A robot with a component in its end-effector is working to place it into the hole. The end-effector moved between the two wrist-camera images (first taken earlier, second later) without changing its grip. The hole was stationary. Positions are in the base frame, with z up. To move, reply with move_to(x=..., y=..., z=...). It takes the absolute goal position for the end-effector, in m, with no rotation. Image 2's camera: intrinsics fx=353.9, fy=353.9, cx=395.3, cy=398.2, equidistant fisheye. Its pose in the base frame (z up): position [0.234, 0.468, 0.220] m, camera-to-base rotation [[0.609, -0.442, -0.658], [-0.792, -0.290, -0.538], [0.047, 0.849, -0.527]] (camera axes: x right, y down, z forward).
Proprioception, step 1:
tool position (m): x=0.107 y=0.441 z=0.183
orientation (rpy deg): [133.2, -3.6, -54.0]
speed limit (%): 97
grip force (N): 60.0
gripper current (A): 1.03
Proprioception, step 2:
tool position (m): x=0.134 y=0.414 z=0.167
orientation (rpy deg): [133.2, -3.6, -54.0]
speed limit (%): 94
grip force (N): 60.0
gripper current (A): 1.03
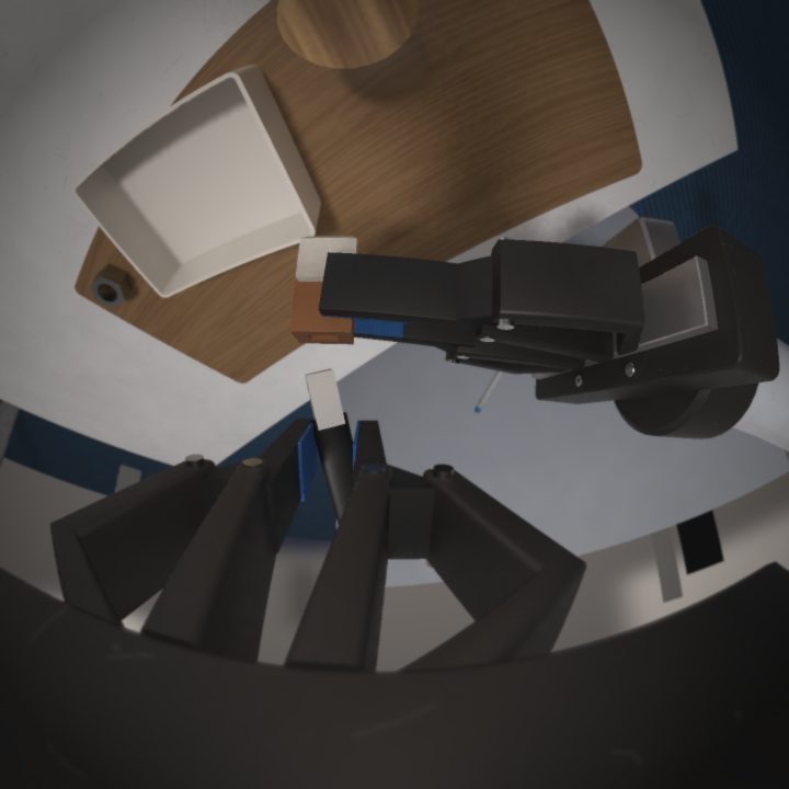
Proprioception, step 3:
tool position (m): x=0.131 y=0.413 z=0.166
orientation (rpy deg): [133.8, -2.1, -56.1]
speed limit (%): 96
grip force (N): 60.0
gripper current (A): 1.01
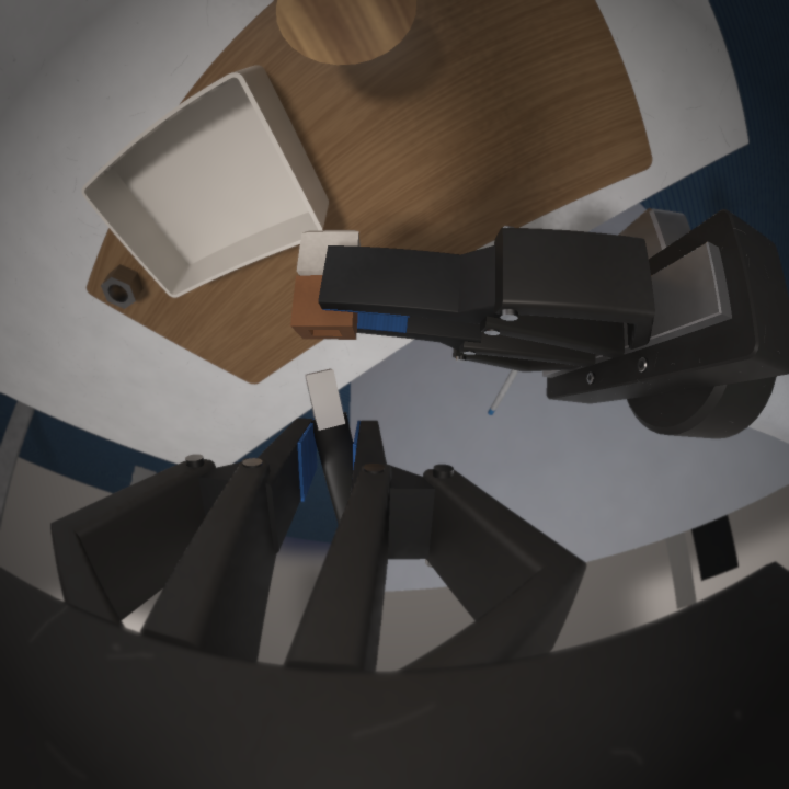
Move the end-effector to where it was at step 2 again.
move_to(x=0.134, y=0.414, z=0.167)
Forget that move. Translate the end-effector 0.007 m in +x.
move_to(x=0.138, y=0.413, z=0.166)
